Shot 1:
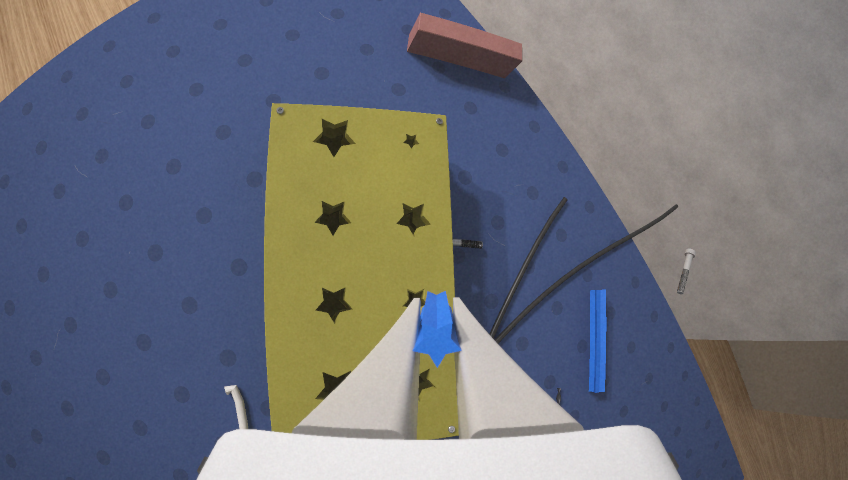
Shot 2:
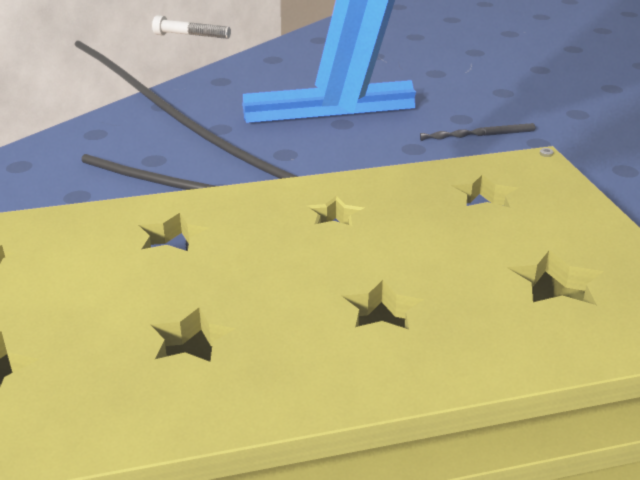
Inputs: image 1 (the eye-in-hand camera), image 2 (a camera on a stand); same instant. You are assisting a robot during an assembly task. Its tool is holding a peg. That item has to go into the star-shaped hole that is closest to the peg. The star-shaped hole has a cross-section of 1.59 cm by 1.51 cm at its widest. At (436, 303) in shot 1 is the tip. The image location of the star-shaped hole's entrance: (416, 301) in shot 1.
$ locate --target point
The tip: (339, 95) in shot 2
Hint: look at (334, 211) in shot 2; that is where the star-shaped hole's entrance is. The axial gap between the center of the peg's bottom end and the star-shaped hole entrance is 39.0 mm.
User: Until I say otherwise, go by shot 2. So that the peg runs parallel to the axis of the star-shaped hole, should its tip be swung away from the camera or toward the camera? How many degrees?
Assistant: 17 degrees toward

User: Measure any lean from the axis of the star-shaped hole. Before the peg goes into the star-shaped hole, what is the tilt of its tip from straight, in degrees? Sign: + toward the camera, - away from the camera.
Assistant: -17°

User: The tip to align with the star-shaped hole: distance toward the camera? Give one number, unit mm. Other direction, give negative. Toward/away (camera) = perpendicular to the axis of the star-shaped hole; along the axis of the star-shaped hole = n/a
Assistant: -0.7

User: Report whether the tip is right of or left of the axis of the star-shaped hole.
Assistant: Right

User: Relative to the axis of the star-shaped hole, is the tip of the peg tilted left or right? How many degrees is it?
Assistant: 12 degrees left

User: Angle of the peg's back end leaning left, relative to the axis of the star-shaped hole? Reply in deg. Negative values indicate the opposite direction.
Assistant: -12
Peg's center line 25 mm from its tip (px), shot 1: (436, 310)
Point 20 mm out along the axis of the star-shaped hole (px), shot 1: (426, 301)
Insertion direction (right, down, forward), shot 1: [-0.30, 0.14, 0.94]
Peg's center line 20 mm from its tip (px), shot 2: (355, 39)
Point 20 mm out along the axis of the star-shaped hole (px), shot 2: (335, 154)
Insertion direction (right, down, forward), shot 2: [0.00, 0.84, 0.55]
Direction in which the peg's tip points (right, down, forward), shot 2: [-0.19, 0.62, 0.76]
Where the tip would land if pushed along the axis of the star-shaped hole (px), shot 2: (337, 212)
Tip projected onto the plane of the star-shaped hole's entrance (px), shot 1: (415, 302)
